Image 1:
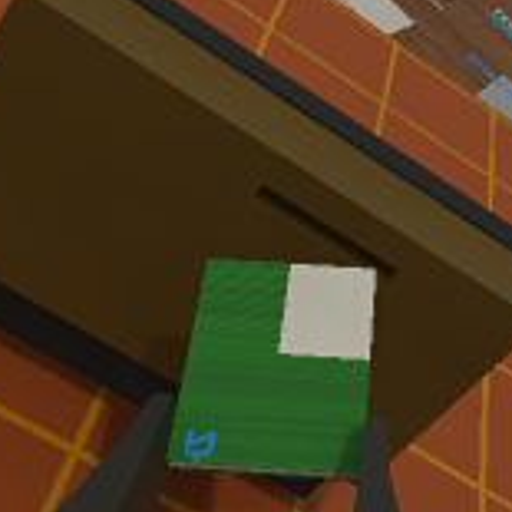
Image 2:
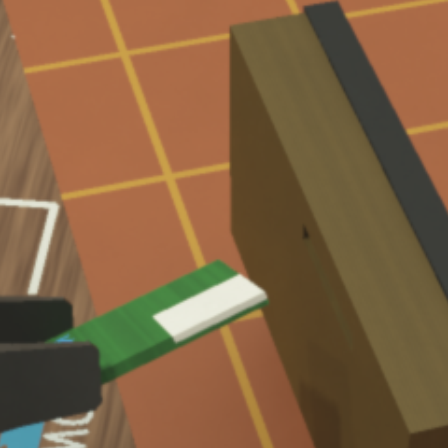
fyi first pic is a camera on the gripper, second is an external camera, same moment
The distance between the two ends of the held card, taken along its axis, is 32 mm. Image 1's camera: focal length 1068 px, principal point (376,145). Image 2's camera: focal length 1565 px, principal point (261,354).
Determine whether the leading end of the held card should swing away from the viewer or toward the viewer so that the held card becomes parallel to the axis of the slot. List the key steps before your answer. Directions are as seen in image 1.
If it were straight, the held card would be seen about 39° from end-on
It's seen about 52° from end-on
Its back end leans 52 - 39 = 13° away from the viewer, so its leading end points toward the viewer
Final answer: away
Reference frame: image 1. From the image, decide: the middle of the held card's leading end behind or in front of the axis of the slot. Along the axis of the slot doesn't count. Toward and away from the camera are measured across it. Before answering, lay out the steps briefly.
Image 1: leading end at (292,267), slot at (325,235)
Image 2: leading end at (243,280), slot at (327,286)
Let g be the gap along the axis, d the offset away from image 1's camera, and s the offset to the right in image 1
s ≈ -3.6 mm
In image 1 it looks 5.7 mm out along the axis: 0.6 g + 0.8 d + 0.01 s = 5.7
In image 2 it looks 12.6 mm out along the axis: 0.97 g + 0.11 d - 0.21 s = 12.6
Solving: g = 12.5 mm, d = -2.2 mm
Final answer: in front
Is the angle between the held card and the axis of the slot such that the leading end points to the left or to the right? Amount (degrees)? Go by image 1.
left, 6°
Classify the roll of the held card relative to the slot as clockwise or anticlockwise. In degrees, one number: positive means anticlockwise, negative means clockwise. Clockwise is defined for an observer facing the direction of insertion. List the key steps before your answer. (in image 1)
Across its leading end, its midline runs from (208,262) to (375,273)
Matched to the slot, that would run from (218,234) to (361,298)
So it's rolled about 32° anticlockwise
Final answer: 32
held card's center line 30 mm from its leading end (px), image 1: (266,457)
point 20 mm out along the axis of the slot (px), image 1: (304,318)
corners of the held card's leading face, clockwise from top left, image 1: (208,257), (375,268), (375,277), (209,266)
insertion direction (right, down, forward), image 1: [0.11, -0.51, 0.85]
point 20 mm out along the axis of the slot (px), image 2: (203,311)
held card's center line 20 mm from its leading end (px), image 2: (128,335)
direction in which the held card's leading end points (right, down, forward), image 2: [0.88, -0.44, 0.17]
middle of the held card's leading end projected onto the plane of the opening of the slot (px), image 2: (319,264)
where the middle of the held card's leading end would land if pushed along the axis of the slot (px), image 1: (306,218)
